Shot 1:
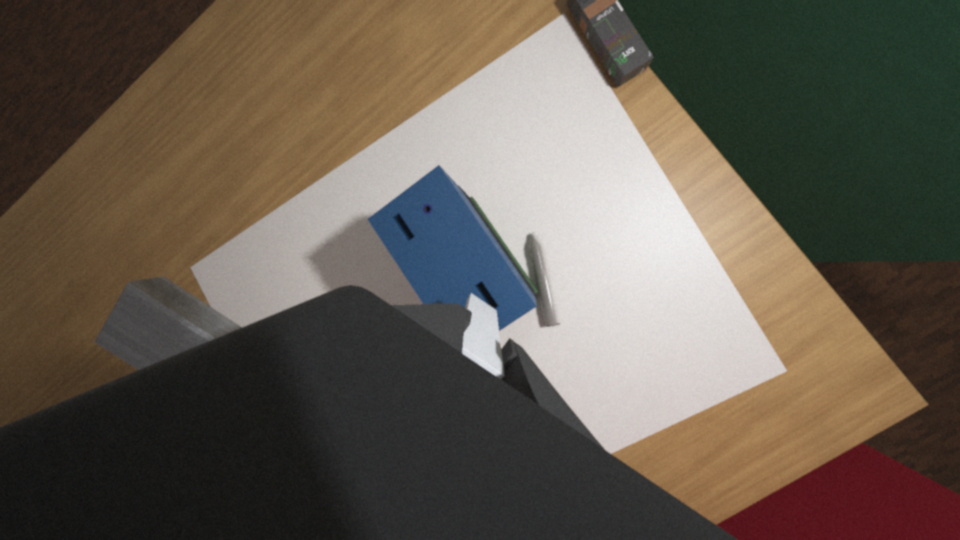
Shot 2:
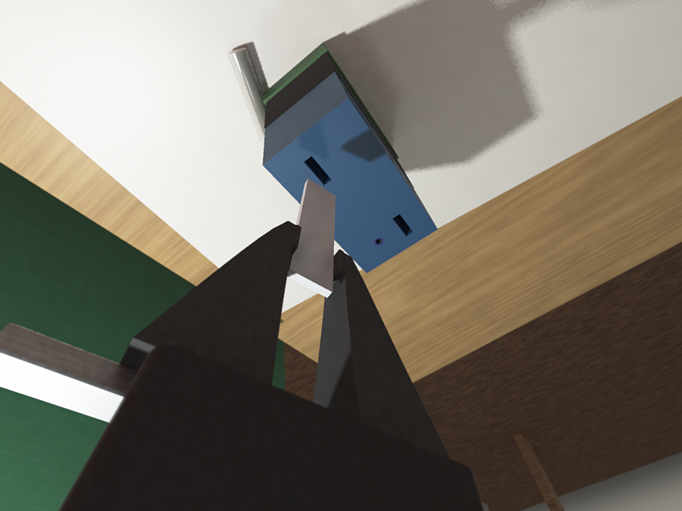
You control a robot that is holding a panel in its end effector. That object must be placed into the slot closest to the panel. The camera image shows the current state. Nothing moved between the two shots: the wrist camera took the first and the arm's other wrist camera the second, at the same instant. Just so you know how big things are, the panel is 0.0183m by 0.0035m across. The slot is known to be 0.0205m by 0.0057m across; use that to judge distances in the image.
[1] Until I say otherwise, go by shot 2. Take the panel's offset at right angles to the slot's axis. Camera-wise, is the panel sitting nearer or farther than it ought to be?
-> nearer
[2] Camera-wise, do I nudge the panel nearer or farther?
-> farther
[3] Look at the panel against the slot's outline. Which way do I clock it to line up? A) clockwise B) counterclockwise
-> A
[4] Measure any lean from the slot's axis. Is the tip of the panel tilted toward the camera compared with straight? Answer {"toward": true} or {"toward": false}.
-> {"toward": false}
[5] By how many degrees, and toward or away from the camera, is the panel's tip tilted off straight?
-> 7 degrees, away from the camera.
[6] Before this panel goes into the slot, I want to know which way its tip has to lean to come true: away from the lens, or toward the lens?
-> Toward the lens
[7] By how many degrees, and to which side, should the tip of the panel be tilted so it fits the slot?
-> 7° to the left
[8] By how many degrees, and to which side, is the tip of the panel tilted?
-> 7° to the right
